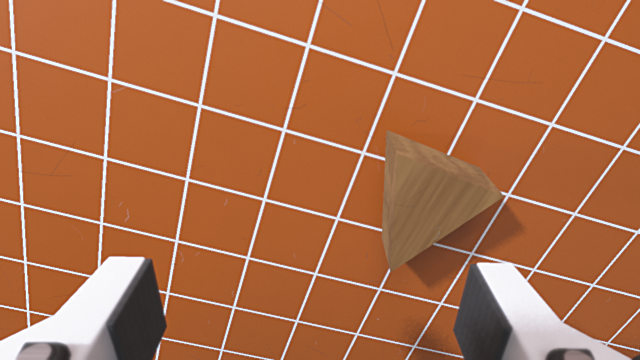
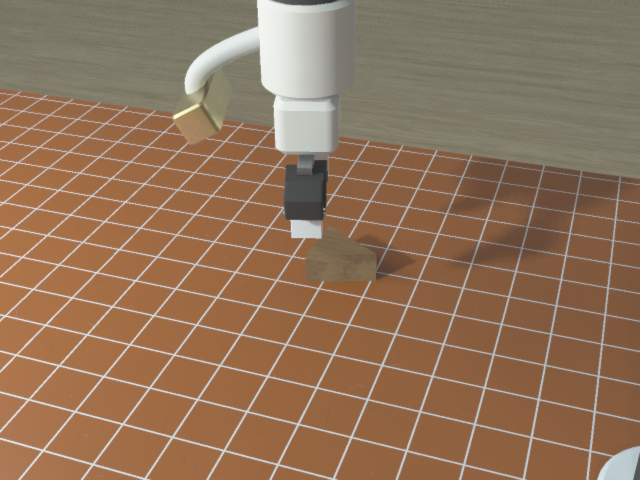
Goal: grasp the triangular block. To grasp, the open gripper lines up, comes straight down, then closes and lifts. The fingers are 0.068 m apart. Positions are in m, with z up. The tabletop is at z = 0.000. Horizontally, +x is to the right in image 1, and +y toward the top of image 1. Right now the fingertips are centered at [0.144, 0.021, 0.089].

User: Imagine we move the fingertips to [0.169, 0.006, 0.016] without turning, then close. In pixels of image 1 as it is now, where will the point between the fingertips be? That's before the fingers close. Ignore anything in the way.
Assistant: [374, 193]

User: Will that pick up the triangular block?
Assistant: No
